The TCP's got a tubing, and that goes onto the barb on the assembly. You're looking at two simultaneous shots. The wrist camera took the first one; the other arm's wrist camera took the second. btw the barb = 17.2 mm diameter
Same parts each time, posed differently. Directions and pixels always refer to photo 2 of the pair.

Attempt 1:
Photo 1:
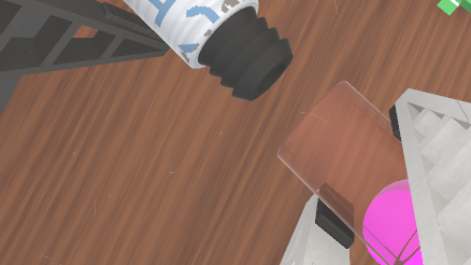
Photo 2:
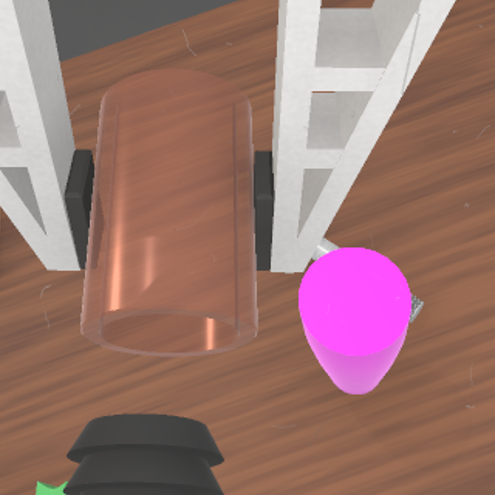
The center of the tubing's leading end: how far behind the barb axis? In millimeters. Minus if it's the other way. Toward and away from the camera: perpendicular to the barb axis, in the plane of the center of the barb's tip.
+4.3

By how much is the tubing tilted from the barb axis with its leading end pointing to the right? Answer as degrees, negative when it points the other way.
+0.9
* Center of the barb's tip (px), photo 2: (147, 427)
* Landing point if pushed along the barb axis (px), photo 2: (164, 435)
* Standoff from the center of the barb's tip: 11.9 mm

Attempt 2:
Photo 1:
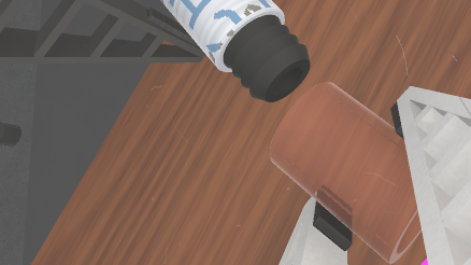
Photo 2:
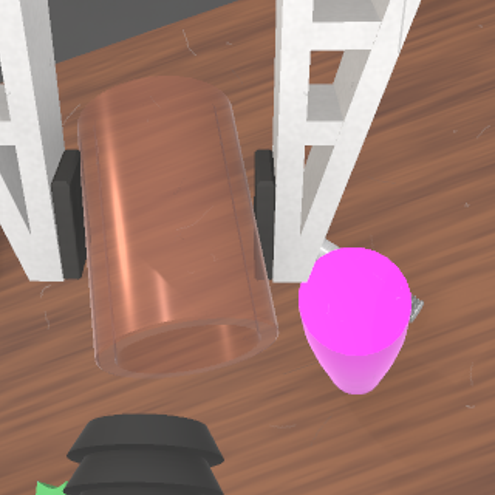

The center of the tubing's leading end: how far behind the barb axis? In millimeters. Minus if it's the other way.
+0.9

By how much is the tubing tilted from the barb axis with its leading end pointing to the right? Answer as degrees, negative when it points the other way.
+10.0
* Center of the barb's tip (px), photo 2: (147, 427)
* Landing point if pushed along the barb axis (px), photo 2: (186, 429)
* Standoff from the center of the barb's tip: 9.0 mm

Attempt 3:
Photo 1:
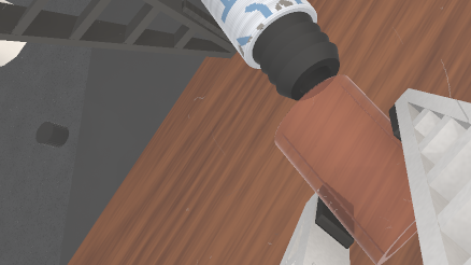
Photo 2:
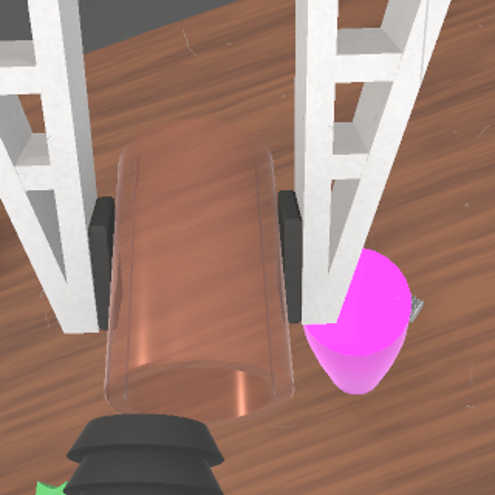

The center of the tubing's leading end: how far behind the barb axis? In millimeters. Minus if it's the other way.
+1.4

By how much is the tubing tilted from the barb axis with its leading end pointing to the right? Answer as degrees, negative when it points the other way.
+2.1
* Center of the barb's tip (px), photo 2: (147, 427)
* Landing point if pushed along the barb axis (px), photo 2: (198, 430)
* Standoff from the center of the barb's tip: 3.8 mm

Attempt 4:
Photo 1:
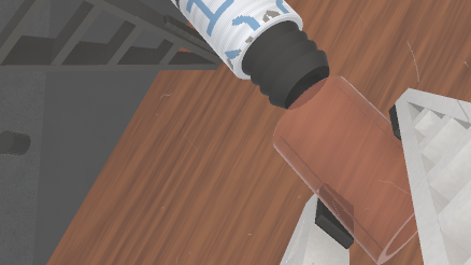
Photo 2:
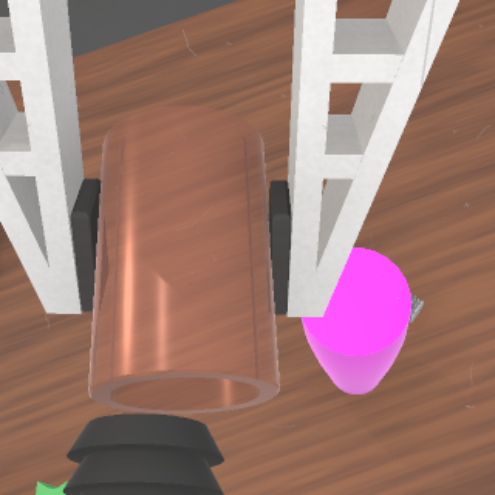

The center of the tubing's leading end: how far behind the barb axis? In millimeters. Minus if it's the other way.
+1.1

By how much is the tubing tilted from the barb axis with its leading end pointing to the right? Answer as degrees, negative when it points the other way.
+2.3
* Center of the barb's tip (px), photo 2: (147, 427)
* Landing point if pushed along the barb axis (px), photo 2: (183, 430)
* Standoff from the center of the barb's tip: 3.8 mm

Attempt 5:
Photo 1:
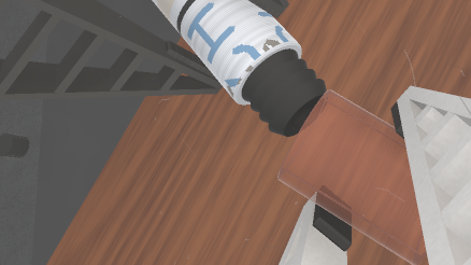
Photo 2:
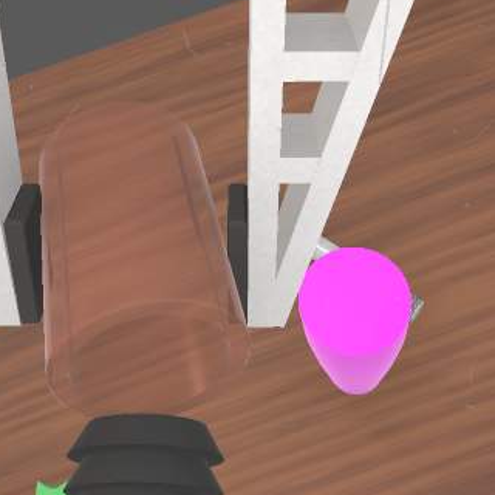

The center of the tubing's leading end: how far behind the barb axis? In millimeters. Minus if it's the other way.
-7.0

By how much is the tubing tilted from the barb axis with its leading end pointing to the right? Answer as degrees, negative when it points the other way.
+10.5
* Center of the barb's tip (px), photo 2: (147, 427)
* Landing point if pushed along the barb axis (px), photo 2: (148, 413)
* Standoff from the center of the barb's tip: 4.8 mm

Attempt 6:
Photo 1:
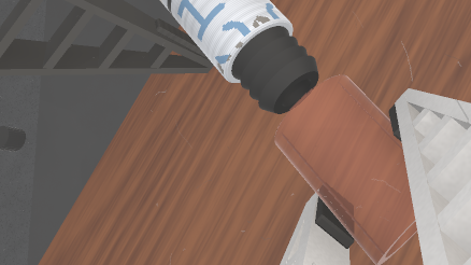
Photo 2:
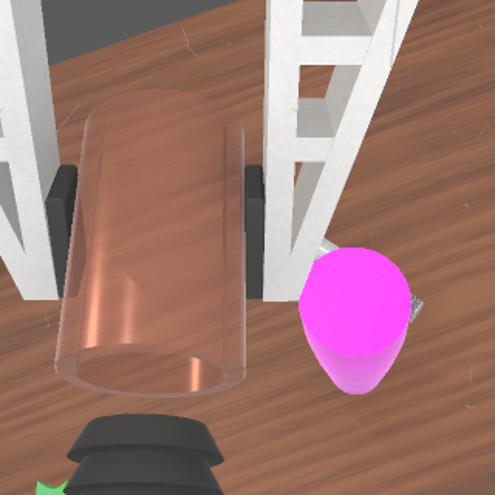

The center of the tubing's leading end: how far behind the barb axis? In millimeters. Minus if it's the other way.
0.0

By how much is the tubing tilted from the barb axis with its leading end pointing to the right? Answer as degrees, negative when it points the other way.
0.0
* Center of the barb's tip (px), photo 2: (147, 427)
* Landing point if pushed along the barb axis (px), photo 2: (147, 427)
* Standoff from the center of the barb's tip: 5.7 mm
